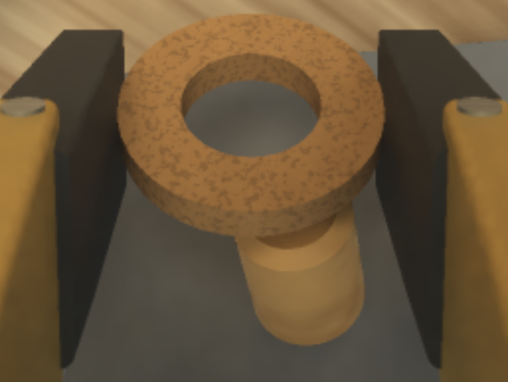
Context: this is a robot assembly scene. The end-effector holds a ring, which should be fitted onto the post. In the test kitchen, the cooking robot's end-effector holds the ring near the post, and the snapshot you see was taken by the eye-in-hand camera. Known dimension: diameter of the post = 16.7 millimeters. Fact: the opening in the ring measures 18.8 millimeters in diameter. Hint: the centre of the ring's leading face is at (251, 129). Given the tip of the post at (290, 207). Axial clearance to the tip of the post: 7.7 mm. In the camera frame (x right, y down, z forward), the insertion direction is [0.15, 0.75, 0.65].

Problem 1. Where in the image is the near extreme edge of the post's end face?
(299, 247)
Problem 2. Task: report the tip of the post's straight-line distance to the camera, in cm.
15.1 cm
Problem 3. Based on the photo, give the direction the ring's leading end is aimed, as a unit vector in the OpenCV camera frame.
[0.00, 0.79, 0.61]
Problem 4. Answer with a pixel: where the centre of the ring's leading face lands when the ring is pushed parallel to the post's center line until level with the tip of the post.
(259, 164)
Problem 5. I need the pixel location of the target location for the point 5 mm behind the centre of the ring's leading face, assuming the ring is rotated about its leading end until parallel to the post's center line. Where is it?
(245, 106)
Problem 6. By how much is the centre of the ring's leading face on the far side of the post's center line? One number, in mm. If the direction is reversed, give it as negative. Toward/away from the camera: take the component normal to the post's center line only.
8.3
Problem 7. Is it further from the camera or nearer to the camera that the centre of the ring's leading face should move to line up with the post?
nearer
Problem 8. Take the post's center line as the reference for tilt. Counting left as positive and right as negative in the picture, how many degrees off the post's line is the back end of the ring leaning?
-8.9°
